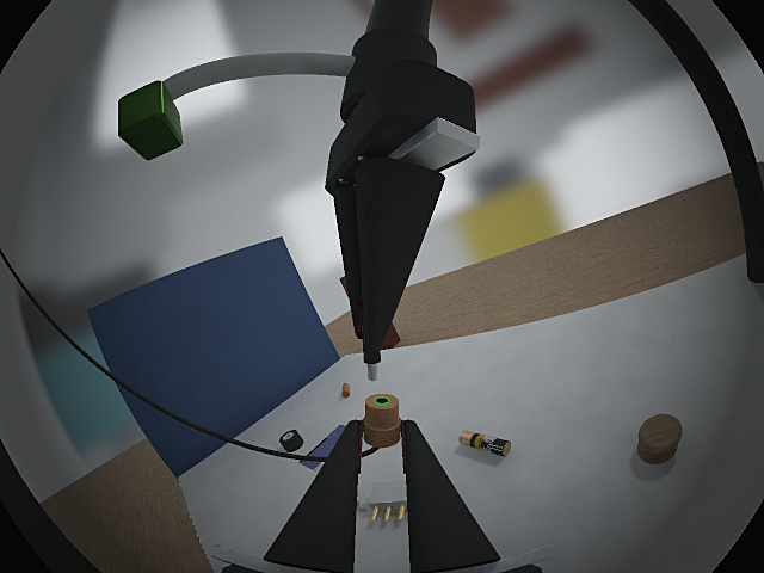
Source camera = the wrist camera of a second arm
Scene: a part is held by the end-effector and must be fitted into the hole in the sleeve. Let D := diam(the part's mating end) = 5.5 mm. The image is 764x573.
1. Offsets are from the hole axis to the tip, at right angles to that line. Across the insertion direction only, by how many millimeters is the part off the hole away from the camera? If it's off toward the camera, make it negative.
+9.9 mm
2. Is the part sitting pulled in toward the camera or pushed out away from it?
Pushed out away from the camera, 9.9 mm.
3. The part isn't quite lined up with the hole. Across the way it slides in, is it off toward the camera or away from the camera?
away
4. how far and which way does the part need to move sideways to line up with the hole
4.6 mm right
